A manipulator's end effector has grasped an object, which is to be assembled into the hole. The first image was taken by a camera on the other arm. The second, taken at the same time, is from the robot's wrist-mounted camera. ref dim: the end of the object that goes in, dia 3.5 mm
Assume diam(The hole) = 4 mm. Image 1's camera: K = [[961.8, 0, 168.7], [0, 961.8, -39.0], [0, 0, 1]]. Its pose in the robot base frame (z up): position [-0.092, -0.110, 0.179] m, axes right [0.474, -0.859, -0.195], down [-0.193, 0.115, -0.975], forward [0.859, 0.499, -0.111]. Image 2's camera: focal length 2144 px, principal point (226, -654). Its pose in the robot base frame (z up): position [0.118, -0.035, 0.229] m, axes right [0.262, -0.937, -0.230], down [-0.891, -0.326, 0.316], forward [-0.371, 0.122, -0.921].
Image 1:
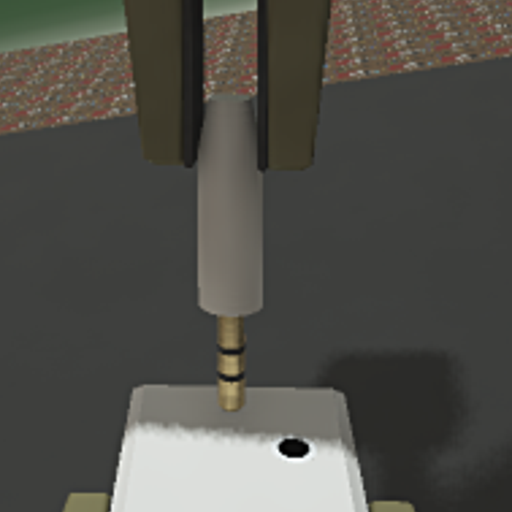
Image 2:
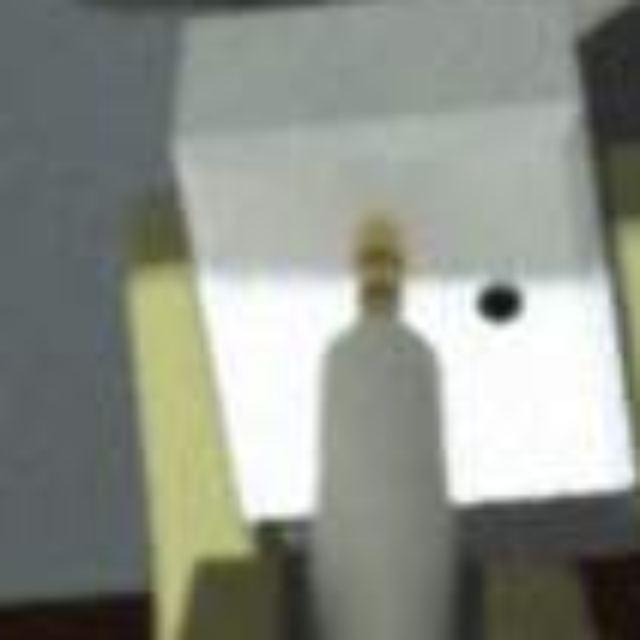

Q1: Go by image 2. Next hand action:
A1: Swing the object's tail end 3° to the far side, pivoting on its leading end. Move the object 0.82 cm right and 0.69 cm to the far side. Then slide it straight in.
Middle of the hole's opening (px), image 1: (293, 448)
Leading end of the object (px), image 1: (231, 407)
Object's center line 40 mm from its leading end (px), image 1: (229, 104)
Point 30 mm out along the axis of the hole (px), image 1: (293, 212)
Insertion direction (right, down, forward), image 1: [0.02, 0.99, 0.12]
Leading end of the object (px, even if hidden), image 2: (378, 232)
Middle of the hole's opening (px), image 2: (499, 305)
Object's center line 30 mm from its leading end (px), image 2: (383, 569)
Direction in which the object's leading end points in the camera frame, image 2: [0.06, -0.24, 0.97]
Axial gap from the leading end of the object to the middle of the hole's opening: 0.05 cm
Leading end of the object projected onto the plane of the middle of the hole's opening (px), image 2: (378, 227)
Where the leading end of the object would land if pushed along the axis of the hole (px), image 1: (231, 410)
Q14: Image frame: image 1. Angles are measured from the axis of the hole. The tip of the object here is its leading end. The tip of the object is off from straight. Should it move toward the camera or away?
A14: away
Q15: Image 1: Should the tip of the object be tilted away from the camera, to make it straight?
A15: Yes
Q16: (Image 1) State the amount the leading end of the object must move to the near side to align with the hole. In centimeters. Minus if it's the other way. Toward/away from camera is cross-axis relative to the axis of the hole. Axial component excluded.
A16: 0.74
